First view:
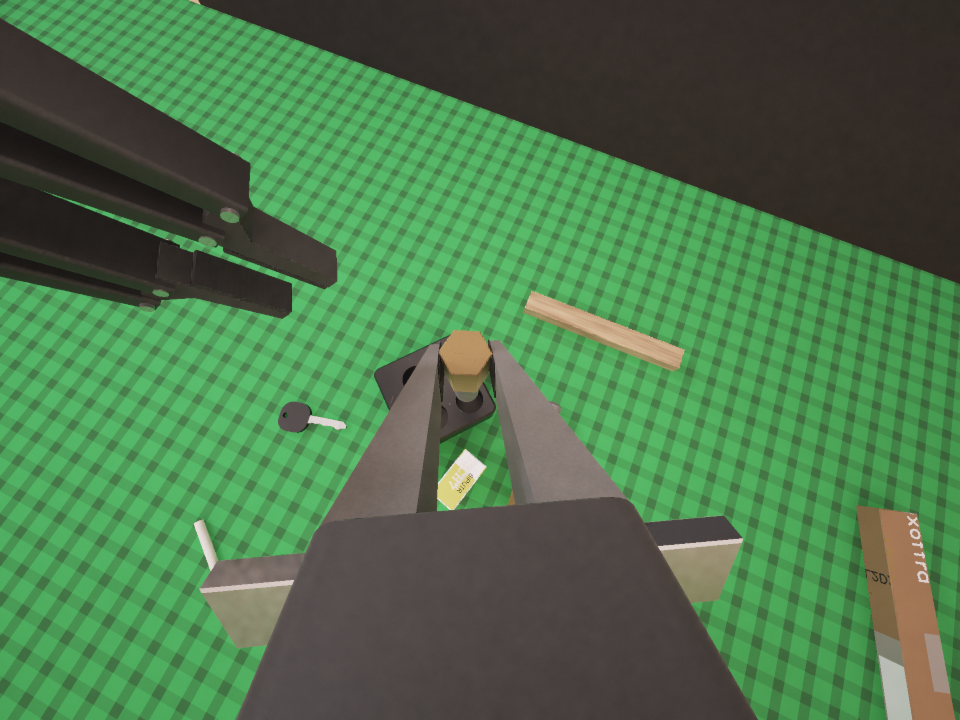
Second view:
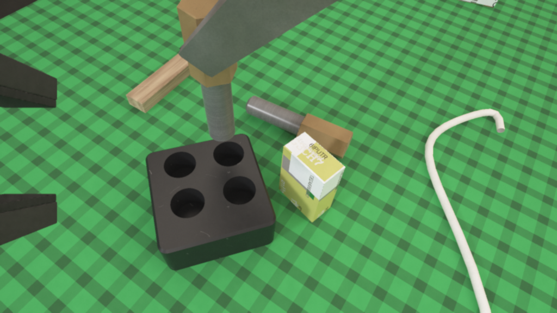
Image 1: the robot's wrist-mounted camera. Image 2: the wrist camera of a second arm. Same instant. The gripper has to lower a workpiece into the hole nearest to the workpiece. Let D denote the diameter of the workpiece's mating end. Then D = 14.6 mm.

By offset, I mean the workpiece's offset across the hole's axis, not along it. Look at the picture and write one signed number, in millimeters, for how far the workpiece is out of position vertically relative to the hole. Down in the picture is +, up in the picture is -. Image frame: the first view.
-2.0 mm

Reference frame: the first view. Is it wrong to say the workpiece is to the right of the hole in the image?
Yes

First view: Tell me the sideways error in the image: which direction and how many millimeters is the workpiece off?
Left, 1.5 mm

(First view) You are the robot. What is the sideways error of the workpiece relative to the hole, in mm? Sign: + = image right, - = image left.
-1.5 mm
